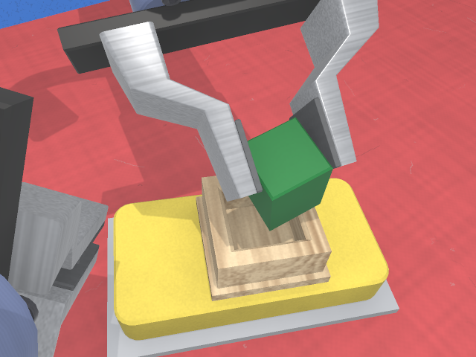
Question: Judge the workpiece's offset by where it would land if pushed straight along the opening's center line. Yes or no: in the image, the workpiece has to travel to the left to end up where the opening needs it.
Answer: Yes

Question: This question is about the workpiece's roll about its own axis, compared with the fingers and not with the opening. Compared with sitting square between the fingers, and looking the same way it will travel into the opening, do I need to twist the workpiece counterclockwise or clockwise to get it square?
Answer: clockwise

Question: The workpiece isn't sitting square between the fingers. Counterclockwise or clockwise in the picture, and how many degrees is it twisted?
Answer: Counterclockwise, 8.4°

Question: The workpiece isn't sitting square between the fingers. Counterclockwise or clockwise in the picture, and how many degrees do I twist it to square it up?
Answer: Clockwise, 8.4°

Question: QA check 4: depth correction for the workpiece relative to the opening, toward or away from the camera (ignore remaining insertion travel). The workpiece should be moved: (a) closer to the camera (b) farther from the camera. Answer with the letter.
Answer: a

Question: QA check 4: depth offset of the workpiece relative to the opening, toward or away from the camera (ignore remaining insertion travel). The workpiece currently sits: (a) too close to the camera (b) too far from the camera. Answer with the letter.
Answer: b

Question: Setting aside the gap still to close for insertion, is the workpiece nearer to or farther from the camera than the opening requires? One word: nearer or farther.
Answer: farther

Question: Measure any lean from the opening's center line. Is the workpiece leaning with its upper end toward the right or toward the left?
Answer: Its upper end is leaning toward the left.

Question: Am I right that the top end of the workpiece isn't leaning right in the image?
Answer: Yes

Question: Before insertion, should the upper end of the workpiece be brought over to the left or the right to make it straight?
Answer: right

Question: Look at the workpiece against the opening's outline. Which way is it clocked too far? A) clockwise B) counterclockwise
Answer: B

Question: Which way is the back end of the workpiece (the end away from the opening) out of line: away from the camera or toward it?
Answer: Toward it
